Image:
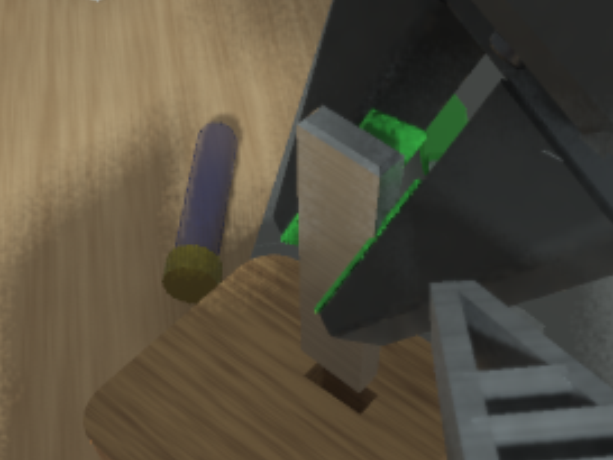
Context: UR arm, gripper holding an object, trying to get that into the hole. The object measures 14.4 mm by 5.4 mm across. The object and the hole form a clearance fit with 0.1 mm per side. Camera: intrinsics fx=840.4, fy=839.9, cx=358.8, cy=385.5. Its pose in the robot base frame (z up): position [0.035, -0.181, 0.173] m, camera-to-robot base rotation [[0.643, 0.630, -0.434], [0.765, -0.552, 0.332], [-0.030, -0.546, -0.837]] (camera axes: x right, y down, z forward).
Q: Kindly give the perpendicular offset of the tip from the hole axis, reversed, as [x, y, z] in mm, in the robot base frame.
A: [0.0, 0.1, 0.0]
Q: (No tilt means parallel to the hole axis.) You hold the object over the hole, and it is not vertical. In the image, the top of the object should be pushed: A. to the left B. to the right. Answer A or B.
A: A
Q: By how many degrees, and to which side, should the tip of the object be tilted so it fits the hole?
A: 4° to the right
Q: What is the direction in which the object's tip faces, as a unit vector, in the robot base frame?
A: [-0.08, -0.04, -1.00]
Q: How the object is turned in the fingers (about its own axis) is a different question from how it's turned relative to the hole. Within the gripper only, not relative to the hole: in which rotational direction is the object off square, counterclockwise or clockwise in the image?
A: Counterclockwise
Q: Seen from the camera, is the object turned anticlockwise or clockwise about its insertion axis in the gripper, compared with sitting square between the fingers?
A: Anticlockwise
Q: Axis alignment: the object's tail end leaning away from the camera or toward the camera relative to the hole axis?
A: toward
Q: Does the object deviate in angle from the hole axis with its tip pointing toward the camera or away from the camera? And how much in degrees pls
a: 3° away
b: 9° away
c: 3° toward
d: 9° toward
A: a
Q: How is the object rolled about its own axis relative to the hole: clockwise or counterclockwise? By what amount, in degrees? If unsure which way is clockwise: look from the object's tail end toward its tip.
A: 0°
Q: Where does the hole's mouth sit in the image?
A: [340, 385]
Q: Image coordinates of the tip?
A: [338, 364]
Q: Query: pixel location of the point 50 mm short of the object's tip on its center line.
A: [348, 173]
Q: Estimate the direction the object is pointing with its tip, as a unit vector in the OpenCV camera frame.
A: [-0.05, 0.51, 0.86]
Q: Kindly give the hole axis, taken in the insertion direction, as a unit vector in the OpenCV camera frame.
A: [0.03, 0.55, 0.84]
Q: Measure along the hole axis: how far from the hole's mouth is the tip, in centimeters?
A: 0.73 cm
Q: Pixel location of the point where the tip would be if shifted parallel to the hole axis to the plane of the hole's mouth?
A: [340, 385]
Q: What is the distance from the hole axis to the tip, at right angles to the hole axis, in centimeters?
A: 0.01 cm
